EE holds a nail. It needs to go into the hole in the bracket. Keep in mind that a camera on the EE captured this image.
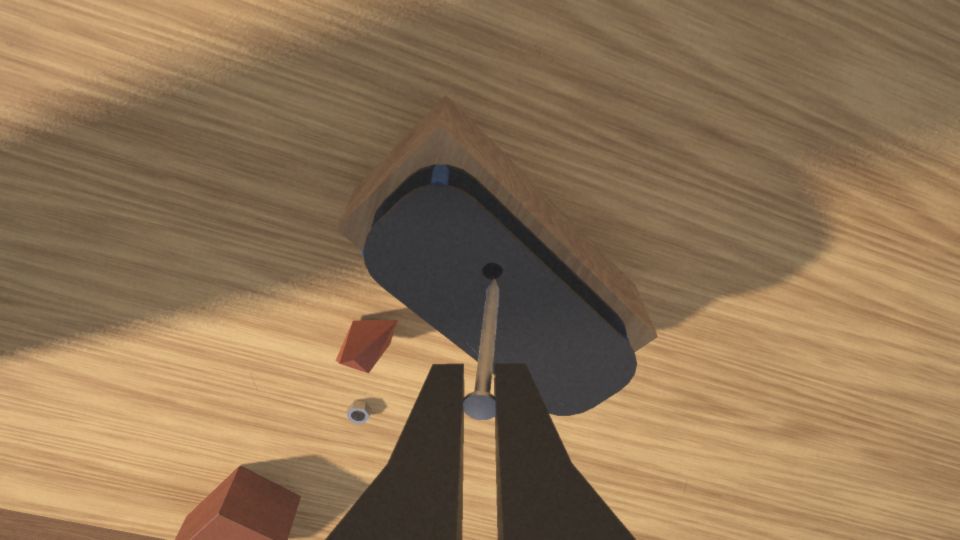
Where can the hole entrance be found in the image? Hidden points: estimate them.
(492, 271)
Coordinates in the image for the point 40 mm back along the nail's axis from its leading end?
(482, 393)
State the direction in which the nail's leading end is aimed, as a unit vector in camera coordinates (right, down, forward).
[0.08, -0.57, 0.82]
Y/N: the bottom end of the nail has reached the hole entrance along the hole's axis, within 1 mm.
No
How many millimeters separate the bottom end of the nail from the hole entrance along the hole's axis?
18.0 mm
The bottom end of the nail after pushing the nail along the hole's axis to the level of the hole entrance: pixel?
(492, 245)
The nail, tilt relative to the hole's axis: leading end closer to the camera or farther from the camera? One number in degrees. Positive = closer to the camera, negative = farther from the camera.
+3
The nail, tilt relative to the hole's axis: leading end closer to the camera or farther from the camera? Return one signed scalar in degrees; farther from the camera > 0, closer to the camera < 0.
-3
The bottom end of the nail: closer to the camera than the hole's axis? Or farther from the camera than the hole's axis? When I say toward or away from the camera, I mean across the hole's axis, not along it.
Closer
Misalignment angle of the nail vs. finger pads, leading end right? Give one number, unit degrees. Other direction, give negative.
+5
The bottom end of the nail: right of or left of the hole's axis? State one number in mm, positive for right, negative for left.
+0.5
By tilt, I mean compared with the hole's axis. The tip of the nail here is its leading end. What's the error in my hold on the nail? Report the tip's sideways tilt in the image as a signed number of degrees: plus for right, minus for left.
5°
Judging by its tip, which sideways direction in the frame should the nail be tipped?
Left
